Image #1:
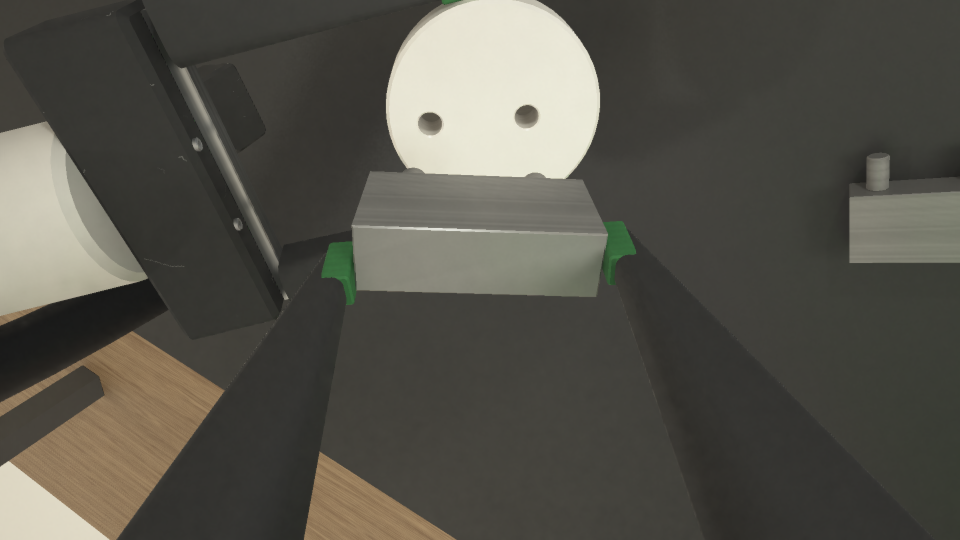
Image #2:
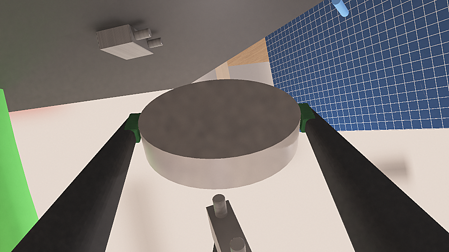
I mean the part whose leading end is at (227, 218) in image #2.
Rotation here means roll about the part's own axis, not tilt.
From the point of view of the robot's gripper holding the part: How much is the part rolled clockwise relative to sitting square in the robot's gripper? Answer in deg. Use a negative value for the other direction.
7
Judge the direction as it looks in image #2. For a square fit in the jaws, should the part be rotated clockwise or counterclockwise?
Clockwise
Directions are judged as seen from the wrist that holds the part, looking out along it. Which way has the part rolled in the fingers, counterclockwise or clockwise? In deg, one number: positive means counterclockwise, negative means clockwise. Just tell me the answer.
-7
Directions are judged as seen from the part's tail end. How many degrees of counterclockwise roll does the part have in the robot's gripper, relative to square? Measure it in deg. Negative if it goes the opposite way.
-7
